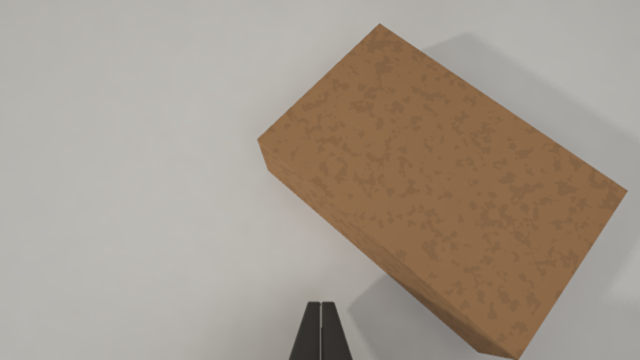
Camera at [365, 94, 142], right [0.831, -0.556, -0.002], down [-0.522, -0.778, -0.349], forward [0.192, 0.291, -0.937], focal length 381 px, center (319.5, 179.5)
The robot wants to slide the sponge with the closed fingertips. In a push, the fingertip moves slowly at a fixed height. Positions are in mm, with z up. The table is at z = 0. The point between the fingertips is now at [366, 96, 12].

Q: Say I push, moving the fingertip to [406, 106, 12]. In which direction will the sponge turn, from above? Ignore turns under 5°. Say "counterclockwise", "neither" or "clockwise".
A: neither
